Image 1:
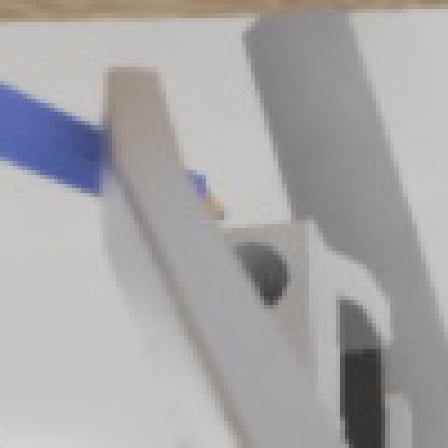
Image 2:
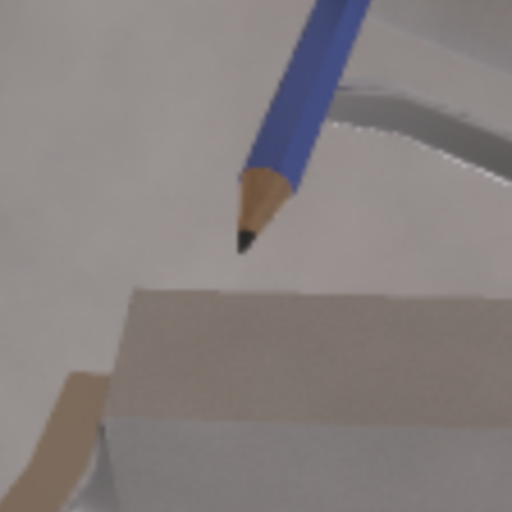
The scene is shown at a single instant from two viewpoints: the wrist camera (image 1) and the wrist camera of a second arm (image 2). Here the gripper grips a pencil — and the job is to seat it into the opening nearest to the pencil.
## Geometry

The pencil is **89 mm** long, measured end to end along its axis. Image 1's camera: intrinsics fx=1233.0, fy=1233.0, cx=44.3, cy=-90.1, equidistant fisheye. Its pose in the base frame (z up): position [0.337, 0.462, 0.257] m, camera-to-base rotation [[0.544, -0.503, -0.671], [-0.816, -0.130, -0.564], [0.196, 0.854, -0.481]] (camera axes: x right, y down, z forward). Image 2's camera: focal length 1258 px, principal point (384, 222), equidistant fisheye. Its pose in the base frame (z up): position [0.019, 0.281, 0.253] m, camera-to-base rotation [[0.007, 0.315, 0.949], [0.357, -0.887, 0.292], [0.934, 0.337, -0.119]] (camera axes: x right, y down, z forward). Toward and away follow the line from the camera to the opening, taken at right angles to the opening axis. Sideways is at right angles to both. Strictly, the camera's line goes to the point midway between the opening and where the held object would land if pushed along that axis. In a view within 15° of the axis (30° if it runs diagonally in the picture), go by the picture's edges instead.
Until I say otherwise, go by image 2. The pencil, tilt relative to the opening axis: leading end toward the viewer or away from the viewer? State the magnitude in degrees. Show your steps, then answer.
Leading end at (240, 252)
50 mm back along its center line: (328, 37)
If it were straight, that would be at (267, 83)
The difference has a component of 61.8 px toward the viewer
At about 4.78 px/mm, that's 61.8 / 4.78 = 12.9 mm
Its tail end leans asin(12.9 / 50) = 15° that way, so its leading end points away from the viewer
Answer: 15° away
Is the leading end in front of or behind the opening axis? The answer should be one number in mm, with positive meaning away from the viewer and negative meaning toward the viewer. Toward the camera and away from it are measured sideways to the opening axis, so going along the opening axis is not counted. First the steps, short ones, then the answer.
Image 2: leading end at (240, 252), opening at (223, 353)
Image 1: leading end at (223, 215), opening at (247, 279)
Let g be the gap along the axis, d the offset away from image 2's camera, and s the offset to the right in image 2
s ≈ 0.1 mm
In image 2 it looks 15.5 mm out along the axis: 0.69 g - 0.72 d = 15.5
In image 1 it looks 2.2 mm across the axis (right is positive): 0.95 d - 0.32 s = 2.2
Solving: g = 24.9 mm, d = 2.3 mm
Answer: 2.3
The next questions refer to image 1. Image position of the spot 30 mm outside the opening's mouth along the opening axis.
(200, 204)
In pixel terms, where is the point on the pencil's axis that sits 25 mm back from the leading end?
(142, 181)
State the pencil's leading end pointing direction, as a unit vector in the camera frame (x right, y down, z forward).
[0.58, 0.39, 0.71]
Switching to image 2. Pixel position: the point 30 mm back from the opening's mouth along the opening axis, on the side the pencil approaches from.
(244, 219)
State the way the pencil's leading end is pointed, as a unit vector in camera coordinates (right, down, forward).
[-0.24, 0.75, -0.62]
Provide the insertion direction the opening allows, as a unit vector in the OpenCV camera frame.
[-0.01, 0.60, -0.80]
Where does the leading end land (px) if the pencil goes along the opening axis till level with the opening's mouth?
(222, 366)
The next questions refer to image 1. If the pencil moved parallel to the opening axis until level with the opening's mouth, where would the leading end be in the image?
(260, 276)
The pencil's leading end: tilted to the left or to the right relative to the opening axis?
right
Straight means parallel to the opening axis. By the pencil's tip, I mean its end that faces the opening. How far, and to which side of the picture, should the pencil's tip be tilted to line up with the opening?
18° to the left
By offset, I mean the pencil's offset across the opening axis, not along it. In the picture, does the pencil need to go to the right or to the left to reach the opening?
It needs to go to the left.
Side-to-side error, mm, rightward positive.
2.2 mm
